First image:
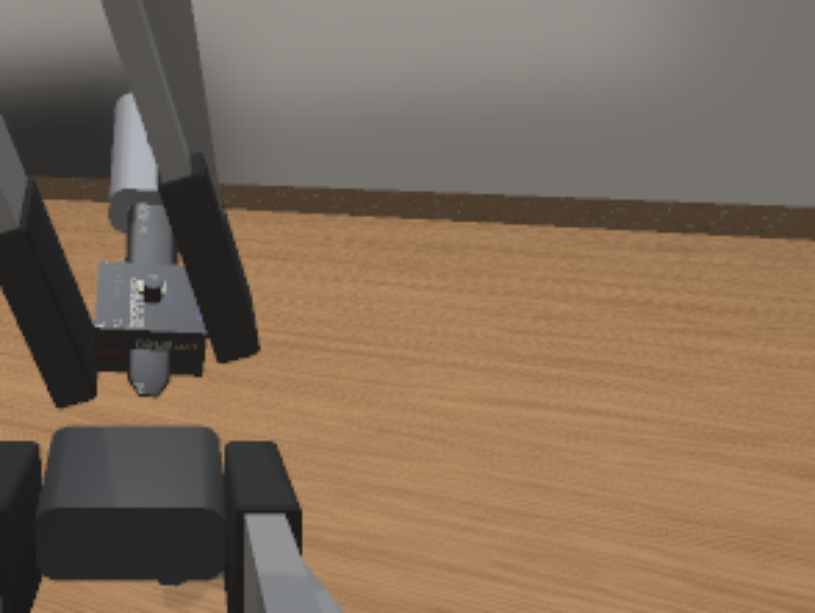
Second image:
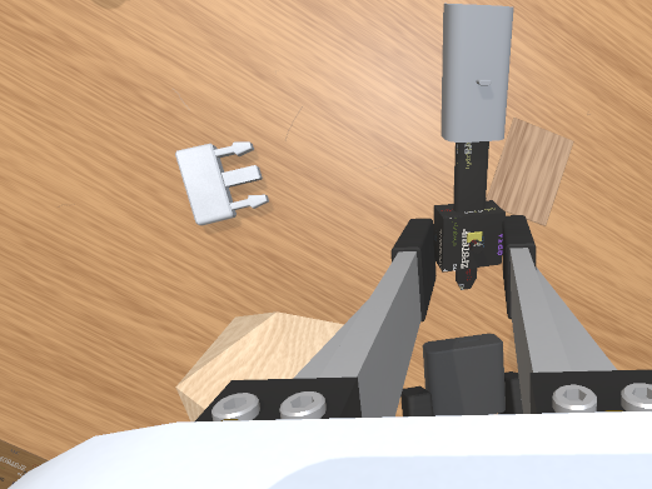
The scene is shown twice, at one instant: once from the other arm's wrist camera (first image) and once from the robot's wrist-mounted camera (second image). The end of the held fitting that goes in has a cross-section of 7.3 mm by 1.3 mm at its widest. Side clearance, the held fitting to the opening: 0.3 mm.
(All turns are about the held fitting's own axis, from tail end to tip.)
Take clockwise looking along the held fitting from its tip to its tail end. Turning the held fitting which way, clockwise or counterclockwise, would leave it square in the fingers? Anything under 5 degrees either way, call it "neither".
Counterclockwise
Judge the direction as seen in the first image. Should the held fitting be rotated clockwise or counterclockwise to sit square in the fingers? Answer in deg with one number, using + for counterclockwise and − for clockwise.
21
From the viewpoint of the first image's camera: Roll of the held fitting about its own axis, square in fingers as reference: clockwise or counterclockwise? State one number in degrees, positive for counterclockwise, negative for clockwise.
-21
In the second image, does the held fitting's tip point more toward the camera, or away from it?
Away
